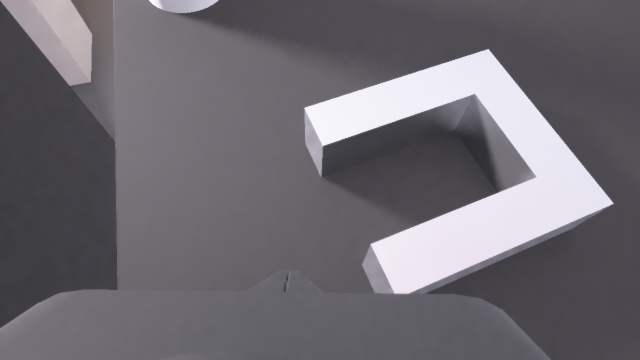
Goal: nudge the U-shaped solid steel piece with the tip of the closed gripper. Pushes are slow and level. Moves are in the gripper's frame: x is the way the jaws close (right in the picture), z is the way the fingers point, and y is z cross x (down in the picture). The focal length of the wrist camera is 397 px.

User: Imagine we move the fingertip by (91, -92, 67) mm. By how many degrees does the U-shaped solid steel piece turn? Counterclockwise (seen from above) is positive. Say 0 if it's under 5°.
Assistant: -27
